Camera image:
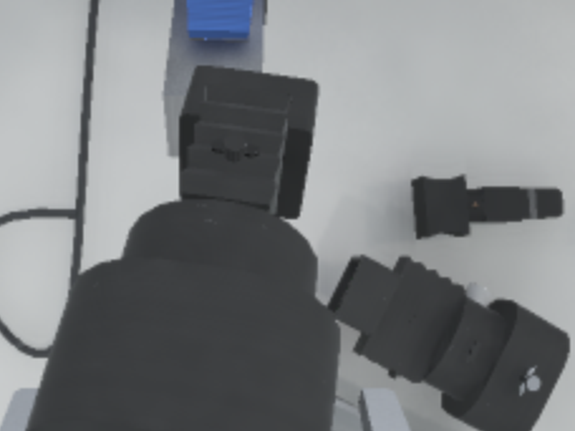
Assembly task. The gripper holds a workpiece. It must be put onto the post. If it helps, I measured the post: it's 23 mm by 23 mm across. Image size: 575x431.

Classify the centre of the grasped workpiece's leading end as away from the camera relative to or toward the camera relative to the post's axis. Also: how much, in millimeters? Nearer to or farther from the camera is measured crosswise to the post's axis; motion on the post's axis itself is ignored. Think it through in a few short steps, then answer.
Leading end at x=253, y=117, post at x=213, y=128
Gap along the axis ≈ 4.0 mm
Pushed straight on, it lands at x=253, y=105
Its miss has a component of 25.4 px toward the camera
Scale that way ≈ 2.76 px/mm
Offset = 25.4 / 2.76 = 9.2 mm
So: Toward, 9.2 mm
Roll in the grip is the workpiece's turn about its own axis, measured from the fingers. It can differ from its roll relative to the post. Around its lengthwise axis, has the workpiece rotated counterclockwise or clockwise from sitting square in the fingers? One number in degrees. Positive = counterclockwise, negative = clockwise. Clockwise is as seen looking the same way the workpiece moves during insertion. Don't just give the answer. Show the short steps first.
Across its leading end, its midline runs from x=193, y=110 to x=313, y=126
Square in the fingers, that would run from x=193, y=110 to x=313, y=126
So it's rolled about 0°
So: 0
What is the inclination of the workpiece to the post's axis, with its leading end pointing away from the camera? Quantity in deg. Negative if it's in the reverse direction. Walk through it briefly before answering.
If it were straight, the workpiece would be seen about 48° from end-on
It's seen about 41° from end-on
Its tail end leans 48 - 41 = 7° toward the camera, so its leading end points away from the camera
So: +7
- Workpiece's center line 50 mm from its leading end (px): x=217, y=289
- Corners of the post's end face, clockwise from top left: x=162, y=95, x=262, y=98, x=258, y=159, x=168, y=156
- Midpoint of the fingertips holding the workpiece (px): x=204, y=395
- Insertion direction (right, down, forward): [0.06, -0.93, 0.37]
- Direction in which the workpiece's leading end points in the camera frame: [0.18, -0.86, 0.48]
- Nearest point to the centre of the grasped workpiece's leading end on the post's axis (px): x=212, y=141
